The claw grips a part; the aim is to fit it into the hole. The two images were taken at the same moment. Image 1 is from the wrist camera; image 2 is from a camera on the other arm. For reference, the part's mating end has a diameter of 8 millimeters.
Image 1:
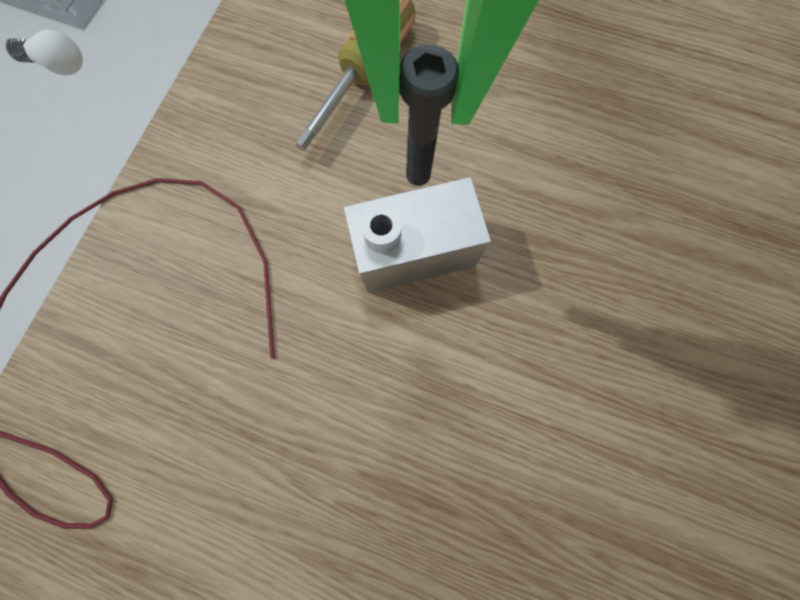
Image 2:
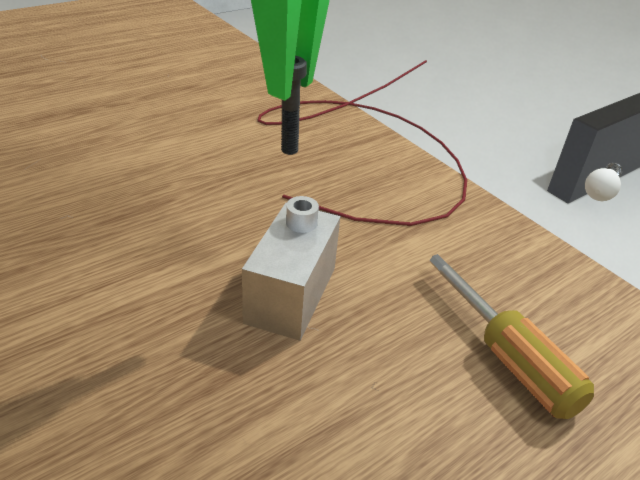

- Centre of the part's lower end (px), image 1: (418, 175)
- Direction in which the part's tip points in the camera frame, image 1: [-0.01, 0.21, 0.98]
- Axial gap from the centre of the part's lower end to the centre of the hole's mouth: 38.6 mm
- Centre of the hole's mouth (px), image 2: (302, 205)
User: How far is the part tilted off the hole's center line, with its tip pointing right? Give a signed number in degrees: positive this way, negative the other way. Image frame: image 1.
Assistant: -1
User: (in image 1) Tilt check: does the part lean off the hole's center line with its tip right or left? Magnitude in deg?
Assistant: Left, 1 degree
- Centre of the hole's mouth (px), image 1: (381, 225)
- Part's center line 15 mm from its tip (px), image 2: (290, 121)
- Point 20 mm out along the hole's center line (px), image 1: (377, 202)
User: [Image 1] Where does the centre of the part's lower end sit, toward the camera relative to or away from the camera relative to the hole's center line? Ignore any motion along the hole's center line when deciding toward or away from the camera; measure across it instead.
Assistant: Toward
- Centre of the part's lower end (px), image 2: (289, 150)
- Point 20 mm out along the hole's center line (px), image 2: (304, 172)
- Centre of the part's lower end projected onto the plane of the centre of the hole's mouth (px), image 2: (286, 218)
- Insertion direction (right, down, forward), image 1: [0.02, 0.21, 0.98]
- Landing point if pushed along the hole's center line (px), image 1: (415, 225)
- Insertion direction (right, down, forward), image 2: [-0.07, 0.77, 0.63]
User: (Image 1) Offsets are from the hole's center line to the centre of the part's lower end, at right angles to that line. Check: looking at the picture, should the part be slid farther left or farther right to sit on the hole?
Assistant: Farther left
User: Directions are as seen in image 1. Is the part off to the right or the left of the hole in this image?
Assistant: The right
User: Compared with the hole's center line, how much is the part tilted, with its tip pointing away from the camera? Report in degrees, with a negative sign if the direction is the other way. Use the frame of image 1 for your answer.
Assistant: 1
